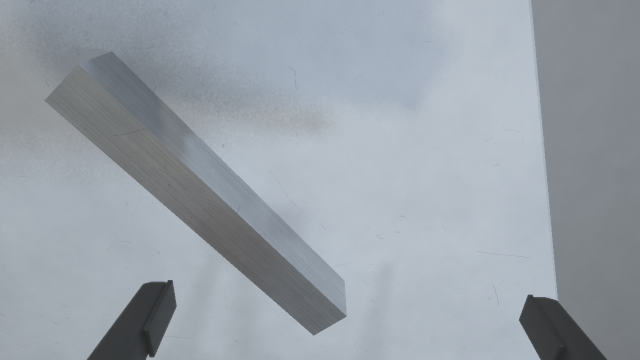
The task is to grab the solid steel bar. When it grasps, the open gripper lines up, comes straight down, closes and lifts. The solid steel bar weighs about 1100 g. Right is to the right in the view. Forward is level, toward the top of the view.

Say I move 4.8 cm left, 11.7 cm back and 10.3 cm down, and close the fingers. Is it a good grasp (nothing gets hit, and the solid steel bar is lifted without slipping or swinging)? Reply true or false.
false
